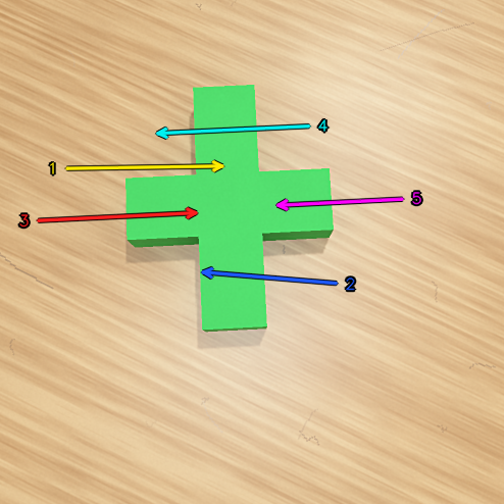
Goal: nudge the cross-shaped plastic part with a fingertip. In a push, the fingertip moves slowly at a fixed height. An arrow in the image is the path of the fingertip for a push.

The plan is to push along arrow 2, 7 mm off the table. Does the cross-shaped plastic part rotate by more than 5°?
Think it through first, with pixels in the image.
The push goes from (336, 283) to (203, 272).
In the image, it goes mostly left.
The center of mass is at (230, 208).
The push's line passes below the center of mass.
Pushing left, below the center of mass, turns it clockwise.
Answer: Yes.
